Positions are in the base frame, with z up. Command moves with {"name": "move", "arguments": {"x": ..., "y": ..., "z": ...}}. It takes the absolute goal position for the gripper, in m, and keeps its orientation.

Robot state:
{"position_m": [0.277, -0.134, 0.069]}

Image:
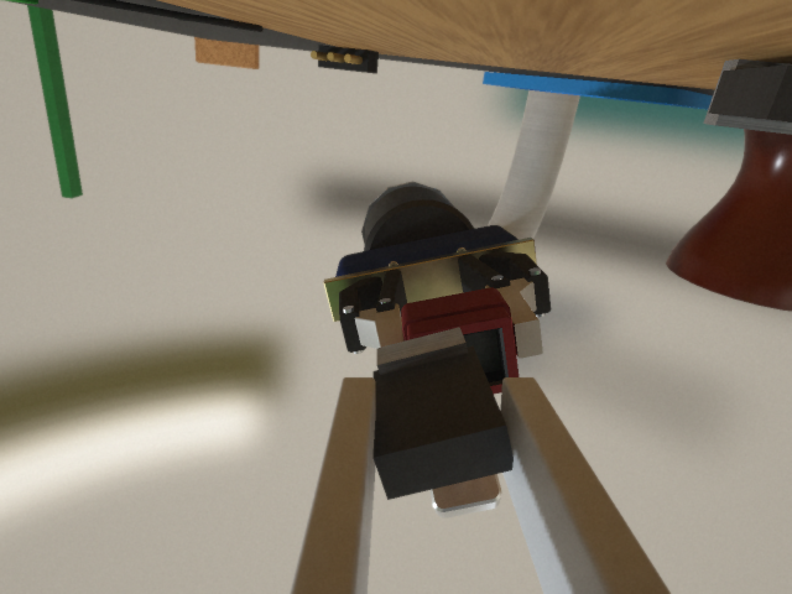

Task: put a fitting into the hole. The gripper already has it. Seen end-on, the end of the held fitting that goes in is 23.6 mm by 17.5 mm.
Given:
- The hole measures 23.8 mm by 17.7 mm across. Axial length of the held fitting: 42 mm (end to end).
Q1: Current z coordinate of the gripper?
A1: 0.069 m
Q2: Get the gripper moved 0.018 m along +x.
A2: {"name": "move", "arguments": {"x": 0.295, "y": -0.134, "z": 0.069}}
